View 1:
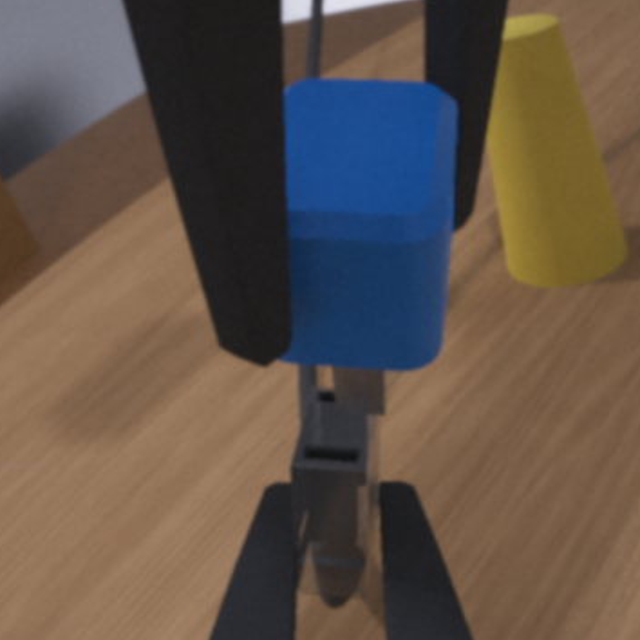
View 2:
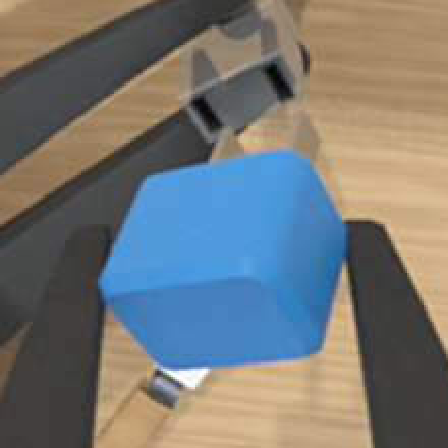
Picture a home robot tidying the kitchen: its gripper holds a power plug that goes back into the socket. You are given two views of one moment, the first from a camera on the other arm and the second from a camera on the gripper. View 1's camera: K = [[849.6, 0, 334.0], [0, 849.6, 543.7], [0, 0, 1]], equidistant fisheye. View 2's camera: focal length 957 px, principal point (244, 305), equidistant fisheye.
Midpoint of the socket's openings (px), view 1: (338, 424)
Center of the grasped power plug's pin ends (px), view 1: (367, 372)
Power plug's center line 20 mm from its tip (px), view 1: (360, 265)
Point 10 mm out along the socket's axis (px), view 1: (337, 363)
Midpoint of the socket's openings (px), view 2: (242, 99)
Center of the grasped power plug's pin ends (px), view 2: (272, 133)
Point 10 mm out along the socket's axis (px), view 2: (244, 135)
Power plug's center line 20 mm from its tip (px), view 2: (240, 225)
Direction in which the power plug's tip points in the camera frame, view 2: [0.24, -0.77, 0.60]
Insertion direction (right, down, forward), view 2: [-0.03, -0.71, 0.71]
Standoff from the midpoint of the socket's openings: 7 mm
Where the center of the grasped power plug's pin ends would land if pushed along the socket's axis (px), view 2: (269, 108)
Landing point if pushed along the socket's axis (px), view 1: (367, 413)
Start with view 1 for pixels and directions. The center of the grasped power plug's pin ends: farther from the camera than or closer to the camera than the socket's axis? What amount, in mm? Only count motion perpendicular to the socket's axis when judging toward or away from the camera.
3 mm farther
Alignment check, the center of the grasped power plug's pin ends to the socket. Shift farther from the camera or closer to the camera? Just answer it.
Closer
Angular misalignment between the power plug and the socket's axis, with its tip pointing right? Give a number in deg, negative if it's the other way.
3
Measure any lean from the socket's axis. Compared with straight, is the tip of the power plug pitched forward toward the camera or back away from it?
The tip is pitched back away from the camera.
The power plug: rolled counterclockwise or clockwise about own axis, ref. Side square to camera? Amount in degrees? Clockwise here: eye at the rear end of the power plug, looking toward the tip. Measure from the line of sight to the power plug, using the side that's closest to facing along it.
10 degrees clockwise
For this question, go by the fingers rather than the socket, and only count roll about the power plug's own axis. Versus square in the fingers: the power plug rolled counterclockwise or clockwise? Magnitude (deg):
27 degrees counterclockwise
